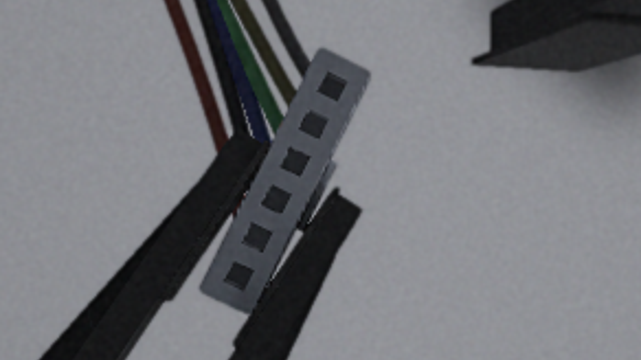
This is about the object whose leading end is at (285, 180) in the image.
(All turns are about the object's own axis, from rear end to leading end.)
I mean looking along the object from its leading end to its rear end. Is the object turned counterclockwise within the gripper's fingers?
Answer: Yes
